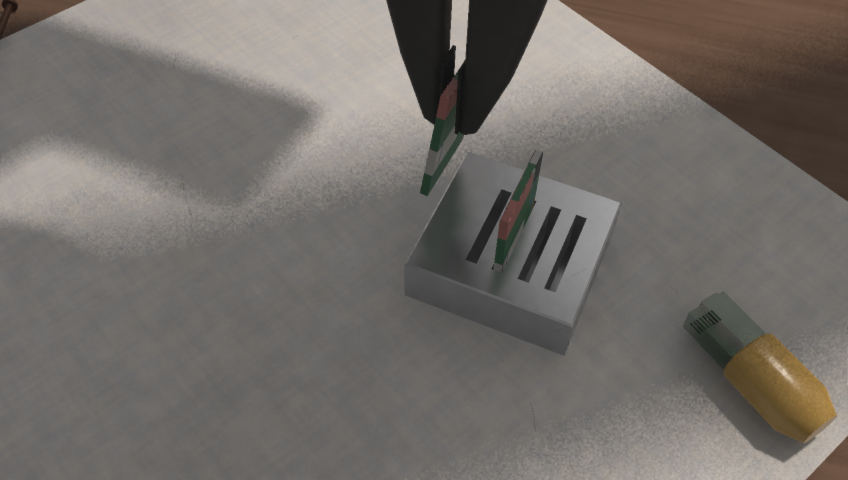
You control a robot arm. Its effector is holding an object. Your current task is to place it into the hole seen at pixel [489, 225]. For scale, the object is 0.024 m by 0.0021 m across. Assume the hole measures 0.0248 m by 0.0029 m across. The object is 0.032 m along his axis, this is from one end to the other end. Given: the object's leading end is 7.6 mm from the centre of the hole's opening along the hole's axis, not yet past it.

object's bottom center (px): (441, 165)
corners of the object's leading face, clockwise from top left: (455, 136), (462, 139), (427, 197), (419, 193)
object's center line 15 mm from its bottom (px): (452, 122)
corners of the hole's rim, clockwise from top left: (501, 189), (511, 192), (476, 263), (465, 259)
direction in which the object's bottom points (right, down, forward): [-0.15, 0.64, 0.75]
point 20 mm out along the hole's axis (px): (495, 173)
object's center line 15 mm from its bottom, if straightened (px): (443, 125)
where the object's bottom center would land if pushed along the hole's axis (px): (441, 185)
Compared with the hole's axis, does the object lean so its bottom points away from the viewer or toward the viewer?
toward
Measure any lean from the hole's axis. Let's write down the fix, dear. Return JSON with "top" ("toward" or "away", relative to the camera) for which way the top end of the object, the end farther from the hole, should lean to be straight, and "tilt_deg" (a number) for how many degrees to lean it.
{"top": "toward", "tilt_deg": 4.9}
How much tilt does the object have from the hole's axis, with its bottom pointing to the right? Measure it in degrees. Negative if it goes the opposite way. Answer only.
-7.5
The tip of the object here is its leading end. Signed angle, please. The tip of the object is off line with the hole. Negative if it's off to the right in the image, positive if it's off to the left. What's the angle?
7.5°
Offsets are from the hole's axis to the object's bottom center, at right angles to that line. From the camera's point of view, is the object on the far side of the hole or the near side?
The far side
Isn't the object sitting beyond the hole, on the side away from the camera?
Yes
